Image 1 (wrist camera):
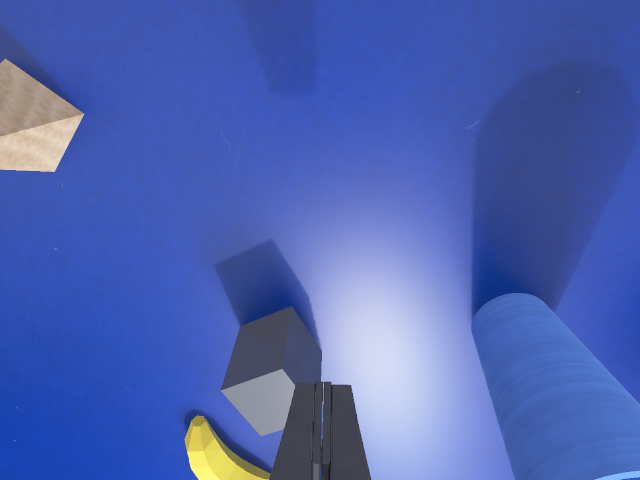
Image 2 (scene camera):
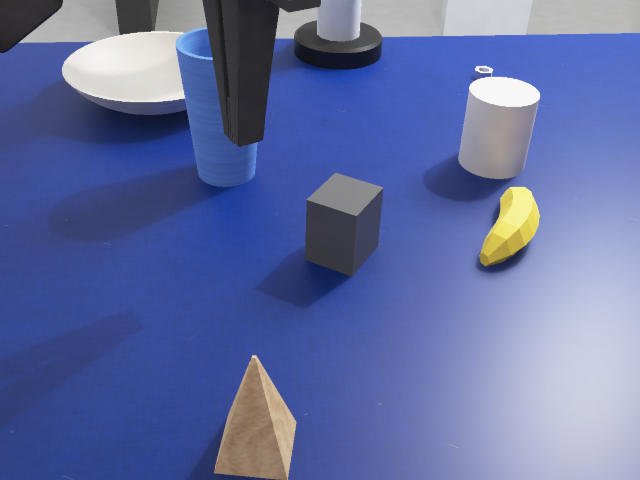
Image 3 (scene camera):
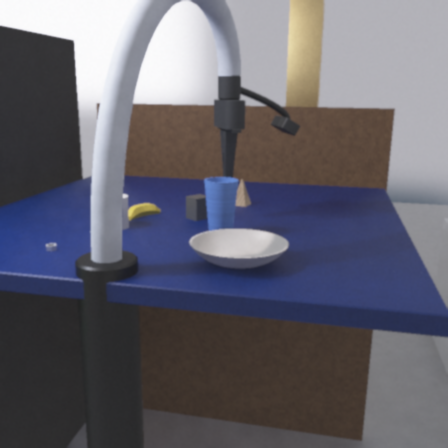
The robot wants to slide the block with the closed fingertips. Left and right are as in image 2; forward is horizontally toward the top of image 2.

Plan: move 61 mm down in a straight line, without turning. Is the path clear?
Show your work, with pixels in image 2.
Path of the gripper's tip: [243, 138] to [246, 225]
Height above the table: 88 mm to 27 mm
Nothing is in the way.
Answer: Yes.
